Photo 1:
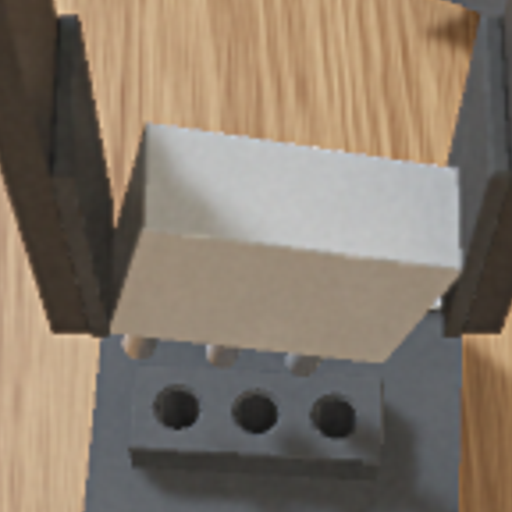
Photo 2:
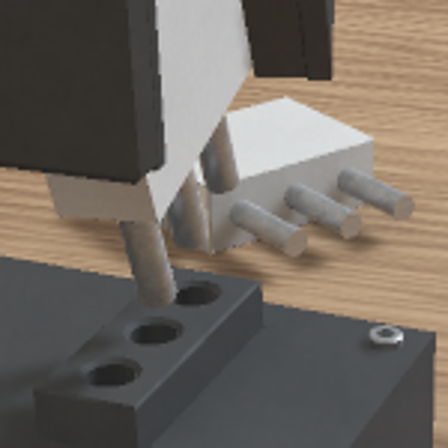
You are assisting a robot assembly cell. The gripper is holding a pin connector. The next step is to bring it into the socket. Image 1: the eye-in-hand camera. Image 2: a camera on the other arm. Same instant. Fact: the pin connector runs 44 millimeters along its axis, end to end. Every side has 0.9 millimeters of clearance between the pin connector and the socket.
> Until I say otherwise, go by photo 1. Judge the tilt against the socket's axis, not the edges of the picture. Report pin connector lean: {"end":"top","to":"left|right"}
{"end":"top","to":"right"}
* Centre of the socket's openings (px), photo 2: (153, 330)
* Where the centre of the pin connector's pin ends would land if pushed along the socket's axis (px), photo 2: (196, 317)
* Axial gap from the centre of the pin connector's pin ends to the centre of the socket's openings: 11.6 mm
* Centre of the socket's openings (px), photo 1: (257, 412)
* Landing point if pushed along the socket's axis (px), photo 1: (223, 388)
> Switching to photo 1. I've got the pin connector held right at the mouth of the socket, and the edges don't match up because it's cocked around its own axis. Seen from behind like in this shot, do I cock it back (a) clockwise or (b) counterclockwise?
a
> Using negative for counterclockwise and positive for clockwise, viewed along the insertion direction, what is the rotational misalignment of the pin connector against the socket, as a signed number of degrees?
-4°
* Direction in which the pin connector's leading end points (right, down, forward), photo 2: [0.11, 0.70, 0.70]
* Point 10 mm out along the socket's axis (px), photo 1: (257, 383)
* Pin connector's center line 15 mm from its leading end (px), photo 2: (167, 141)
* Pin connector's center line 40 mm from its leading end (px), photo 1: (297, 215)
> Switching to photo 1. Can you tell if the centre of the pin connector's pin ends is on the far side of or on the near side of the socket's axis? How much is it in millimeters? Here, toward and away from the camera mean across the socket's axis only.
Far side, 4.1 mm
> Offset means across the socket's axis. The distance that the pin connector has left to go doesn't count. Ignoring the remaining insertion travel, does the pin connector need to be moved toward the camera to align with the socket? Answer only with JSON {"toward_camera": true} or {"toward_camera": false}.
{"toward_camera": true}
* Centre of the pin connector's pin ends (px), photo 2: (191, 238)
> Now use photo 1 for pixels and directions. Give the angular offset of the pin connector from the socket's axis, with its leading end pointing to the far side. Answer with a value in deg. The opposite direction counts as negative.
4
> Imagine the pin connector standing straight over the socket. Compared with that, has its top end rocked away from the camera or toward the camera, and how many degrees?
Toward the camera, 4 degrees.
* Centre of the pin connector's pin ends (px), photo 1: (221, 353)
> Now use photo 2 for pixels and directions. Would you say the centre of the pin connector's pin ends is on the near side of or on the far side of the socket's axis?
Far side
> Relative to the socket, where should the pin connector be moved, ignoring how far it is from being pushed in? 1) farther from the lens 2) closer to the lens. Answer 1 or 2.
2
